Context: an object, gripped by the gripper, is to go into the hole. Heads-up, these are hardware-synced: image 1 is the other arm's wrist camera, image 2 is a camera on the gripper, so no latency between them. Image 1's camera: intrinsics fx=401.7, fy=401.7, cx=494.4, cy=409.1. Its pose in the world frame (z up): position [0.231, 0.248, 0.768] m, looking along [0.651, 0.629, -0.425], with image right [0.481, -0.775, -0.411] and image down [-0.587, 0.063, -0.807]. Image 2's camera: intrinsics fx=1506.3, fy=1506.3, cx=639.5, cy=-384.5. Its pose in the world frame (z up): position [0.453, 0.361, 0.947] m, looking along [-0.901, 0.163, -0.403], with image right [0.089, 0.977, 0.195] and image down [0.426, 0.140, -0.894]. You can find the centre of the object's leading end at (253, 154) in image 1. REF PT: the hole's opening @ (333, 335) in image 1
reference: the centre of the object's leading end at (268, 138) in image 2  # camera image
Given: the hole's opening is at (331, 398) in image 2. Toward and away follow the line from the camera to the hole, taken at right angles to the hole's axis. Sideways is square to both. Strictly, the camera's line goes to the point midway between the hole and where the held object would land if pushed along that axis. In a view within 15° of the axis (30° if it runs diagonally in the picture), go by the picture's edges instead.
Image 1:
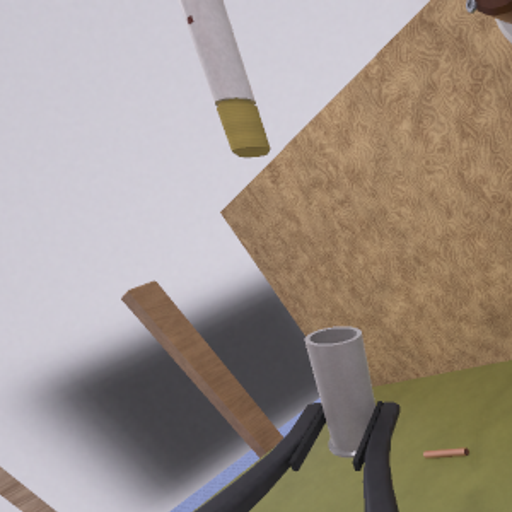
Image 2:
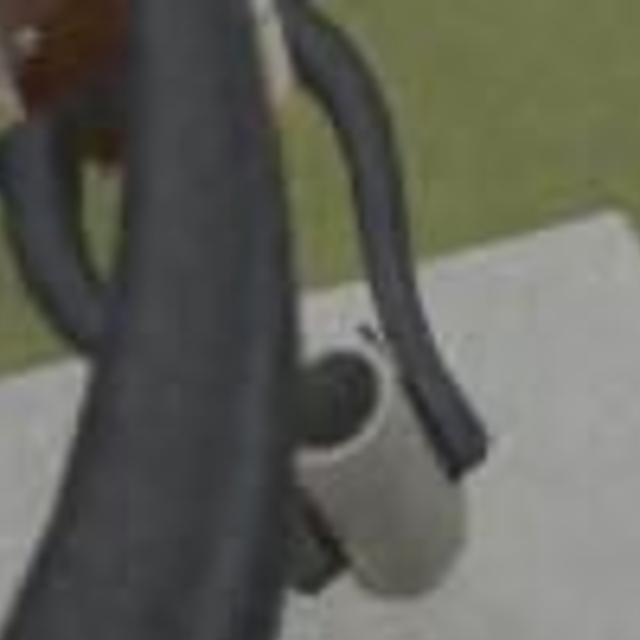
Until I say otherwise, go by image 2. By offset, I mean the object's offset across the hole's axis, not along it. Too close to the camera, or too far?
Too far.
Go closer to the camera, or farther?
Closer.
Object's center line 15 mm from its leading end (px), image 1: (228, 81)
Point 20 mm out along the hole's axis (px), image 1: (319, 271)
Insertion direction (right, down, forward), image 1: [0.01, 0.86, 0.51]
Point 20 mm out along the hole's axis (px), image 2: (288, 324)
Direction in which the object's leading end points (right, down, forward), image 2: [0.02, 0.81, 0.58]
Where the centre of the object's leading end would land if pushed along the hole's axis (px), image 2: (373, 341)
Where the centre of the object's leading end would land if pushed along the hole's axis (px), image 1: (302, 339)
